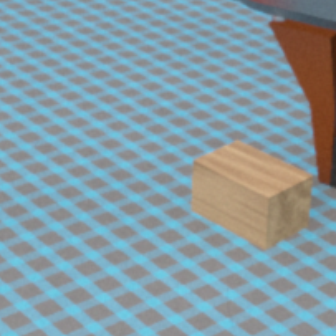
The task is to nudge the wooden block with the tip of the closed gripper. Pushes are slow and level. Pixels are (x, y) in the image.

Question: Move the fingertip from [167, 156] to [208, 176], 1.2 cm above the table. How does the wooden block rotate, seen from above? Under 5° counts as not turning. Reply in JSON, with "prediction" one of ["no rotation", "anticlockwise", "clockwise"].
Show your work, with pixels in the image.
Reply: In the image, it goes mostly right.
The center of mass is at [251, 193]. Projected to the push's height, it's at [251, 185].
The push's line passes below the center of mass.
Pushing right, below the center of mass, turns it counterclockwise.
Answer: {"prediction": "anticlockwise"}
